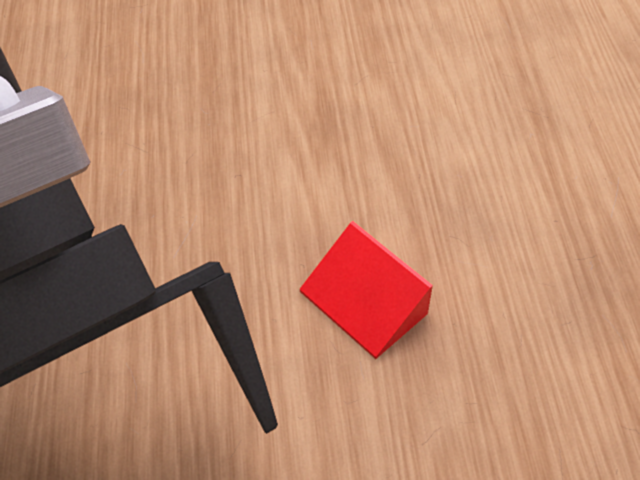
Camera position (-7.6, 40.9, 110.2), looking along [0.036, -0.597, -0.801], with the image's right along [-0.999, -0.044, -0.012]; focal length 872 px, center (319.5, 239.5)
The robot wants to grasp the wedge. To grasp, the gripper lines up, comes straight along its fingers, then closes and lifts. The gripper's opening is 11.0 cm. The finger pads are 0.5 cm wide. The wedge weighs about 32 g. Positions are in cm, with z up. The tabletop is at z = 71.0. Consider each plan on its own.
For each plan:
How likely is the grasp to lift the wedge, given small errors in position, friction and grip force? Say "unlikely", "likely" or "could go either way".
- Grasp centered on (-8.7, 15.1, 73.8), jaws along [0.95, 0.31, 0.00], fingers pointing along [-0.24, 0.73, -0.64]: unlikely
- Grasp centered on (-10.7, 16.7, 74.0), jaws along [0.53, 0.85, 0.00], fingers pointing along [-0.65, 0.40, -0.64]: unlikely
